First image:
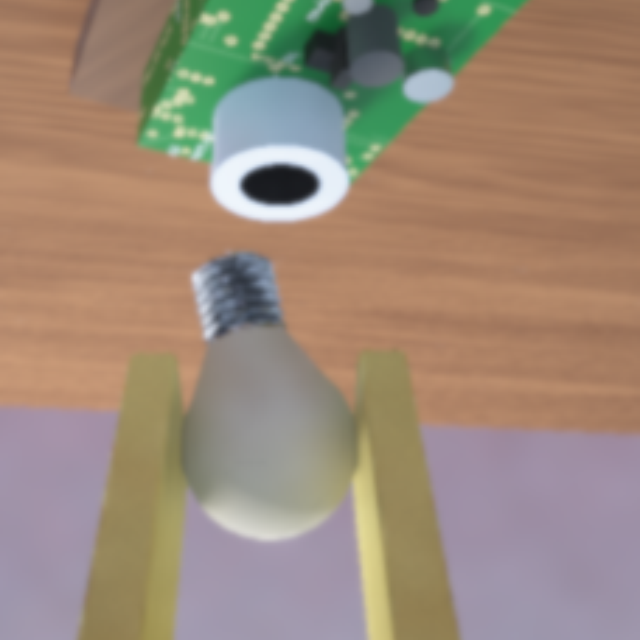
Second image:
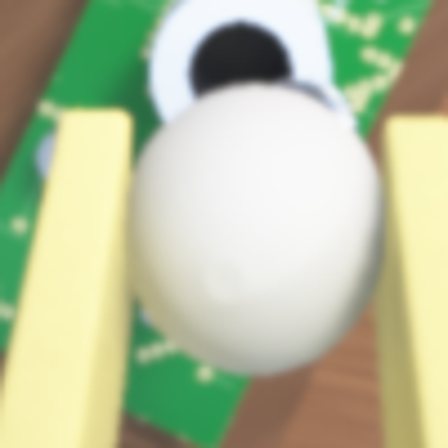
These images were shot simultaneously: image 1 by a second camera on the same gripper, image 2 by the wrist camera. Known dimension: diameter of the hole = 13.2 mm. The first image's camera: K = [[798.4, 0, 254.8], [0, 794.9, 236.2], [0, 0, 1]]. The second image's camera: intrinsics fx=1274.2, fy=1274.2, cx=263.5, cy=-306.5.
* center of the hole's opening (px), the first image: [279, 185]
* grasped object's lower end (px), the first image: [232, 270]
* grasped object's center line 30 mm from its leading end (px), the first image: [275, 473]
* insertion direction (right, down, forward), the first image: [0.00, -0.87, 0.49]
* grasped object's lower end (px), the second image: [304, 130]
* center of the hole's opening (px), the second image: [240, 73]
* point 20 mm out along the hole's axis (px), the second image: [237, 127]
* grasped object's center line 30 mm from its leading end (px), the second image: [245, 241]
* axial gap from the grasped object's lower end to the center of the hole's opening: 16 mm
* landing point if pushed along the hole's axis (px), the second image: [300, 88]
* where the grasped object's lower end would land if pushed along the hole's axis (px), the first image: [233, 181]

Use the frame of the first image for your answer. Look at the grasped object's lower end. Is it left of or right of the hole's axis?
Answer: left

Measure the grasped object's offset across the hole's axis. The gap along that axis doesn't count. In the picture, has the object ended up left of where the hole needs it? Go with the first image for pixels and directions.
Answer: Yes

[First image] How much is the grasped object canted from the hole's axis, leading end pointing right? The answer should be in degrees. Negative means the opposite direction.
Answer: -11.4

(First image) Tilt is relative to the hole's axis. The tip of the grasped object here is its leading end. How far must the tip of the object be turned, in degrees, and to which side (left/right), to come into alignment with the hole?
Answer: 11.4 degrees, right

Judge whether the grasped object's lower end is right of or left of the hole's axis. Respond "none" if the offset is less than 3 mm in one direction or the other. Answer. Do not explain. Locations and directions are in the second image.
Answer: right

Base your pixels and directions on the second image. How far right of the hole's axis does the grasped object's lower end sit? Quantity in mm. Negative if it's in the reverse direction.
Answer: 7
